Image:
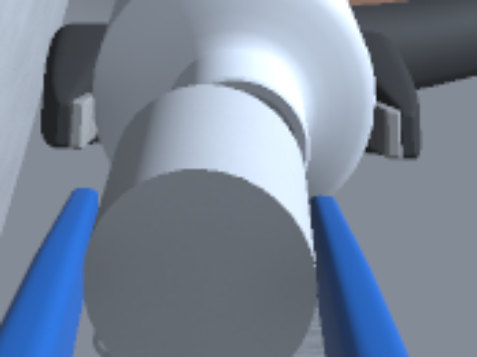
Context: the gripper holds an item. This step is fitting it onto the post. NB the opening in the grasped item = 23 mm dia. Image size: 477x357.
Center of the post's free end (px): [235, 150]
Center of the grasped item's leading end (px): [207, 178]
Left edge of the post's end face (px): [164, 150]
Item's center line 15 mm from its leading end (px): [202, 243]
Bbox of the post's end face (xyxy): [165, 80, 306, 218]
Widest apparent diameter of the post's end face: 142 px
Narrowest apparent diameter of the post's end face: 138 px
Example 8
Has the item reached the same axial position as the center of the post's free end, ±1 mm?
No
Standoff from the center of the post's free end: 7.4 mm
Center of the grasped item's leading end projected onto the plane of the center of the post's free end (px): [208, 152]
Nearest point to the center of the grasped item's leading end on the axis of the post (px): [236, 176]
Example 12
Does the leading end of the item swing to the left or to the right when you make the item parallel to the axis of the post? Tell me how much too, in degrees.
2.1° left
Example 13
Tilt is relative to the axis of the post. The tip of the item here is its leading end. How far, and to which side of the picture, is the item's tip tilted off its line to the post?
2.1° to the right
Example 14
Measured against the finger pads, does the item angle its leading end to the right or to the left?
Right
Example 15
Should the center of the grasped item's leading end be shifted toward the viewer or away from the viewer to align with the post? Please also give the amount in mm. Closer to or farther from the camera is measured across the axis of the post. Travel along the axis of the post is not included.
0.3 mm toward
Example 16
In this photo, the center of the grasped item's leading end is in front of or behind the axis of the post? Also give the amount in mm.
0.3 mm behind
